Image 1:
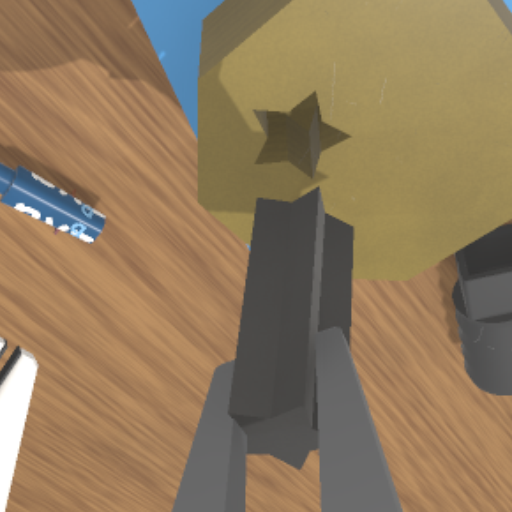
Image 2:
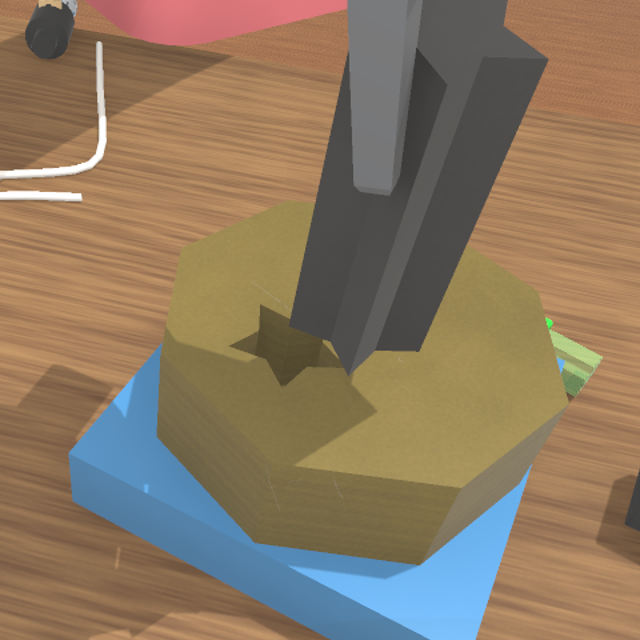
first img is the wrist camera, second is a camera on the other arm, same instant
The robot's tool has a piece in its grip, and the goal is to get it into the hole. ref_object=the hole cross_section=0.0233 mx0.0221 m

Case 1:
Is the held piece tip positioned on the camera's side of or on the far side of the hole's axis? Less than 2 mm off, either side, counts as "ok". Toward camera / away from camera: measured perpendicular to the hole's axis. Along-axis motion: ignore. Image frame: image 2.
Camera's side
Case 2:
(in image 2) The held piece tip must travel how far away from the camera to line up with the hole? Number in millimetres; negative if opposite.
+6.3
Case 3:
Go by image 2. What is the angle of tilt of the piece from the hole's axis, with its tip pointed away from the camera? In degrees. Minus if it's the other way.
+7
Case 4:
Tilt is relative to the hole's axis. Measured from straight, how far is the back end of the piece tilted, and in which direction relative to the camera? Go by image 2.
7°, toward the camera
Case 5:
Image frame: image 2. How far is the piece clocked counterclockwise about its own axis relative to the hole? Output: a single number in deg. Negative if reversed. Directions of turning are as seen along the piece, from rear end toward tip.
-1
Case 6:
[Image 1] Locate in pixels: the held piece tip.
[300, 223]
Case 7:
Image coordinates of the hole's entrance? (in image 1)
[297, 137]
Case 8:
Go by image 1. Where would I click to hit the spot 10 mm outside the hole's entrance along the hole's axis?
[299, 163]
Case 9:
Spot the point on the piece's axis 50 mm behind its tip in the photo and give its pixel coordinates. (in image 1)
[284, 409]
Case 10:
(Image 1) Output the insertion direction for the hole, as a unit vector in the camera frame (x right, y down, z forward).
[-0.03, -0.74, 0.67]
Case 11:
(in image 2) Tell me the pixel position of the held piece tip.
[355, 322]
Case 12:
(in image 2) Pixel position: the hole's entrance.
[289, 343]
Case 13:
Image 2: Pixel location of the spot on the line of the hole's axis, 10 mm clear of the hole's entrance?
[297, 306]
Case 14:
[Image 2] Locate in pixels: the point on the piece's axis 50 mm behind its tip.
[435, 73]
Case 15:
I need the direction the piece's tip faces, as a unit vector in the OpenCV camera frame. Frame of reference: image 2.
[-0.03, 0.59, 0.80]
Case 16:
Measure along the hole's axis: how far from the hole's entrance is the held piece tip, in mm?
15.0 mm
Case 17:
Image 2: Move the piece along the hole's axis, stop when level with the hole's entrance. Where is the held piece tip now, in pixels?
[338, 379]
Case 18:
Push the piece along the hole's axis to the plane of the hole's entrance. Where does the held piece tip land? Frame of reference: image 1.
[297, 182]
